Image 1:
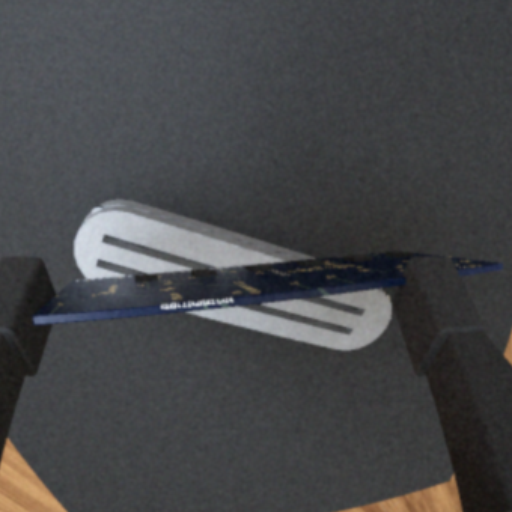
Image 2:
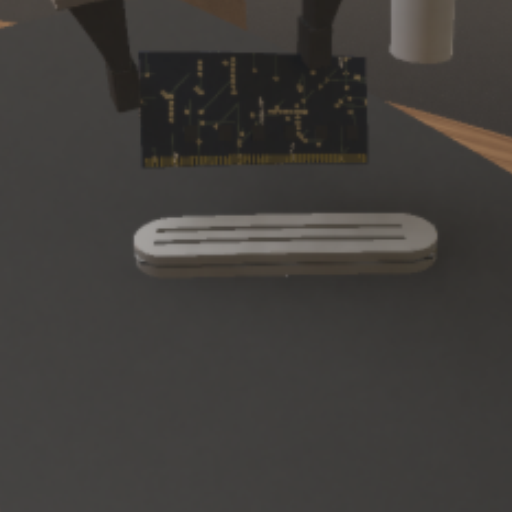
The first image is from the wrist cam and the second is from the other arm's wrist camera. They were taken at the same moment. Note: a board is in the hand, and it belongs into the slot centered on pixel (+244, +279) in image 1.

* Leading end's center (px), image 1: [250, 267]
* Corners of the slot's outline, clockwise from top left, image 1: [106, 234], [363, 309], [359, 315], [104, 243]
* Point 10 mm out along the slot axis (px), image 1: [247, 295]
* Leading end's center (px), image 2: [260, 164]
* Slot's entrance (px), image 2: [279, 227]
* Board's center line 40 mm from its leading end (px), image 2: [257, 67]
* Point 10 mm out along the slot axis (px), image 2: [278, 205]
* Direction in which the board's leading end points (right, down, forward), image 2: [0.03, 0.97, 0.24]
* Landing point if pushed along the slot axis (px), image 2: [262, 209]
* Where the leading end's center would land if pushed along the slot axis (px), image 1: [242, 234]

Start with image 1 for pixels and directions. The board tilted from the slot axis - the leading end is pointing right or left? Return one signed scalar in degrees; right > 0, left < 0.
-13

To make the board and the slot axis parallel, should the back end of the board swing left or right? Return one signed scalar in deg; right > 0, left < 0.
-13

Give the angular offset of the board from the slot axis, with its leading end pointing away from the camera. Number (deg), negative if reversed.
22

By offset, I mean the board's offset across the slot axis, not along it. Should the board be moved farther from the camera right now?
Yes

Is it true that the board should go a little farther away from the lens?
Yes

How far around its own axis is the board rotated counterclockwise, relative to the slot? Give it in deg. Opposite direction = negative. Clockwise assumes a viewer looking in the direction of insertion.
21

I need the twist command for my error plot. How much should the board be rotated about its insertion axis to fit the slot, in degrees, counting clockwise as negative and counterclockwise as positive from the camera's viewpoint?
-21°

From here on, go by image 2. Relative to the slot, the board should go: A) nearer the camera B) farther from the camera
A
